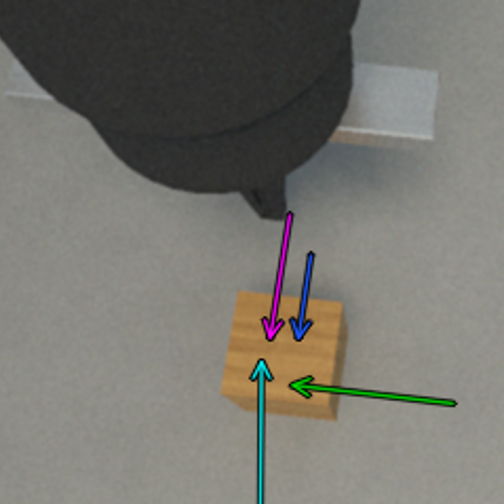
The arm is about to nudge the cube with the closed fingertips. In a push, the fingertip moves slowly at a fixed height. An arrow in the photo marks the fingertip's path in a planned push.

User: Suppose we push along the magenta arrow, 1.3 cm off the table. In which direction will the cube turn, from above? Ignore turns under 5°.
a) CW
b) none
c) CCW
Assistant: c
